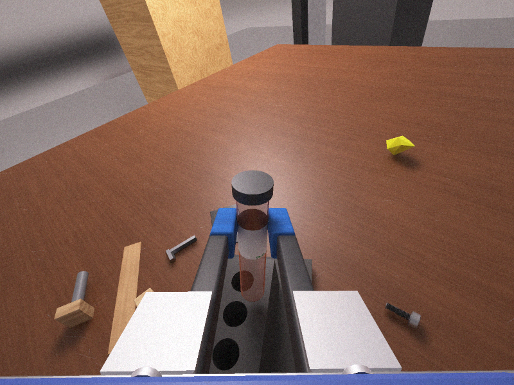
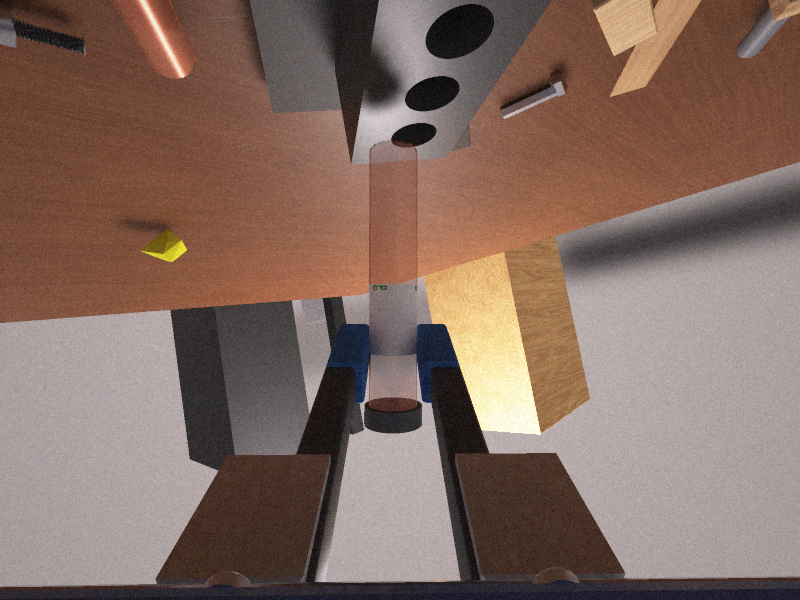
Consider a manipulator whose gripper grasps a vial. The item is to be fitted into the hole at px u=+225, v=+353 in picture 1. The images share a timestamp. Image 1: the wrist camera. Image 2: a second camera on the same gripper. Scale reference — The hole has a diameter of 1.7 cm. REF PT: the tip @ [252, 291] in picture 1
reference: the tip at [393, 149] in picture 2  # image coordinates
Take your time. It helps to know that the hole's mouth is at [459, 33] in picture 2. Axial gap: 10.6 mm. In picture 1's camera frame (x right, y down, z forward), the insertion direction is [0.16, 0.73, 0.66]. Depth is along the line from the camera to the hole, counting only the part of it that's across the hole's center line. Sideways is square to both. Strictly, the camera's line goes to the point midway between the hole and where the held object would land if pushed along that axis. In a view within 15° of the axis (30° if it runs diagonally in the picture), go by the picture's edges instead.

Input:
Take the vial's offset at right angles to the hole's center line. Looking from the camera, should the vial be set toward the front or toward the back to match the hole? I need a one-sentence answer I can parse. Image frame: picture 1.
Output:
It should be set toward the front.
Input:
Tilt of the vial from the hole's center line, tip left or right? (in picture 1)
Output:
left
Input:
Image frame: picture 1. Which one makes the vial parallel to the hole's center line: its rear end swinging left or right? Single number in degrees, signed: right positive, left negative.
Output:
-11
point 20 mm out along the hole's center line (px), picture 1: [216, 343]
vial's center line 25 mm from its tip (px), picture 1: [252, 268]
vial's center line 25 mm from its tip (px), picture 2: [393, 225]
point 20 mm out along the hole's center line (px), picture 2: [474, 110]
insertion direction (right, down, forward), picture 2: [-0.17, -0.98, 0.08]
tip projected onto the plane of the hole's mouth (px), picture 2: [387, 119]
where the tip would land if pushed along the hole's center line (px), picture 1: [255, 298]
